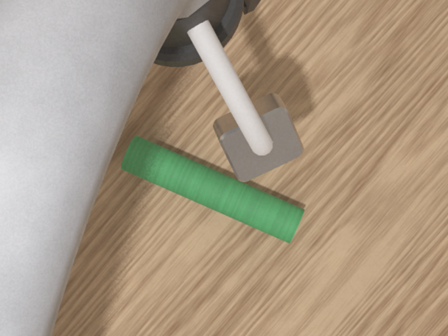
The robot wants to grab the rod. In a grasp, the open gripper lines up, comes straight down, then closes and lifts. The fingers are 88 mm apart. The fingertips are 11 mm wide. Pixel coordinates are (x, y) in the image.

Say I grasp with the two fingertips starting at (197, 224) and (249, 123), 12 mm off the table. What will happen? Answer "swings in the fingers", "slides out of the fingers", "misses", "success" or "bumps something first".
success
